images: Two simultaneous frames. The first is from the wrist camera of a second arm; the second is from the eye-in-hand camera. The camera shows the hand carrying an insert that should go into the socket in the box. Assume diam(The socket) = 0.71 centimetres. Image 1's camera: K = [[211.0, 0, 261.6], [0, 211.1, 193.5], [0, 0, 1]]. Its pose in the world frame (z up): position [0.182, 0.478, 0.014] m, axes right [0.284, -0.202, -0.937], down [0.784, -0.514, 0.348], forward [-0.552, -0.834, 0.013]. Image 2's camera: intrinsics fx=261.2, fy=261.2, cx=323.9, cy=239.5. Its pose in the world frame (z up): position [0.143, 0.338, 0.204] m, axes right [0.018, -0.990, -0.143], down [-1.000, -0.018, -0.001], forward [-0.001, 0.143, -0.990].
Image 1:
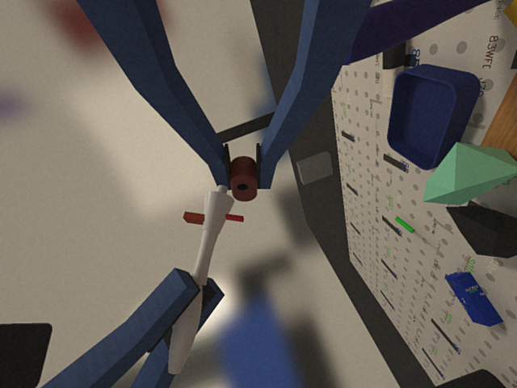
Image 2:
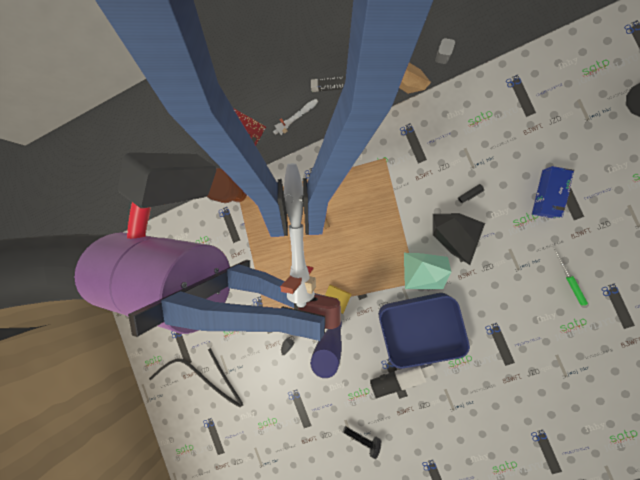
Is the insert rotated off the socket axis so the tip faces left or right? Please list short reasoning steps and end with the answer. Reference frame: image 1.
Tip at [222, 187]
50 mm back along its center line: [200, 273]
If it were straight, that would be at [218, 272]
The difference has a component of 18.8 px left
At about 2.07 px/mm, that's 18.8 / 2.07 = 9.1 mm
Its back end leans asin(9.1 / 50) = 10° that way, so its tip points right
So: right
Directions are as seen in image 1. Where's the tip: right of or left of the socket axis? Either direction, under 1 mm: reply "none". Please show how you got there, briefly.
Tip at [222, 187], socket at [242, 187]
Gap along the axis ≈ 1.8 mm
Pushed straight in, it lands at [223, 185]
Its miss has a component of 19.6 px left
Scale that way ≈ 1.62 px/mm
Offset = 19.6 / 1.62 = 12.1 mm
So: left
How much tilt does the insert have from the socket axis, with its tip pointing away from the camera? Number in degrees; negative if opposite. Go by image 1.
-5
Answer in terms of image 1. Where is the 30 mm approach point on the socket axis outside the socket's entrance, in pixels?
[242, 231]
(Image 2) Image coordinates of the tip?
[301, 303]
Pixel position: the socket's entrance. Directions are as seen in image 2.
[312, 299]
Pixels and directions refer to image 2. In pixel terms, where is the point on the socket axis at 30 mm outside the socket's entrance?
[311, 258]
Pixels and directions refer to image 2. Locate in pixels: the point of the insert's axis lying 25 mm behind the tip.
[299, 271]
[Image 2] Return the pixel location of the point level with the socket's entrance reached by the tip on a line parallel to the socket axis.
[301, 306]
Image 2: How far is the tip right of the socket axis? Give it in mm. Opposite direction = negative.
-7.9
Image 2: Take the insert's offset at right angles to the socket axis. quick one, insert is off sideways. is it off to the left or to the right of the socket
to the left
